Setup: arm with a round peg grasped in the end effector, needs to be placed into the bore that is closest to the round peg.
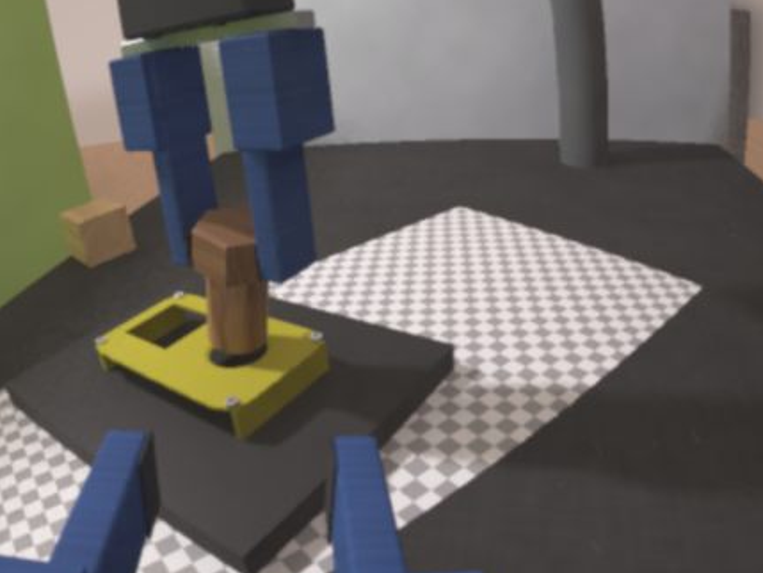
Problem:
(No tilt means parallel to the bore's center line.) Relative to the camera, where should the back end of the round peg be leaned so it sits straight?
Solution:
Away from the camera
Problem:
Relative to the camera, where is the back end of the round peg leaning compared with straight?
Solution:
Toward the camera
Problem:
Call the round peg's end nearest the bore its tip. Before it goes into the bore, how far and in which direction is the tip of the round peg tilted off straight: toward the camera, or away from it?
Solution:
10° away from the camera
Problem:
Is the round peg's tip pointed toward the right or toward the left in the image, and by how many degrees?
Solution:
Toward the left, 10°
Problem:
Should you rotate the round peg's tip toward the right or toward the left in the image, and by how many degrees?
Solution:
Toward the right, 10°
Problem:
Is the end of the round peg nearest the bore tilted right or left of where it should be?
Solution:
left
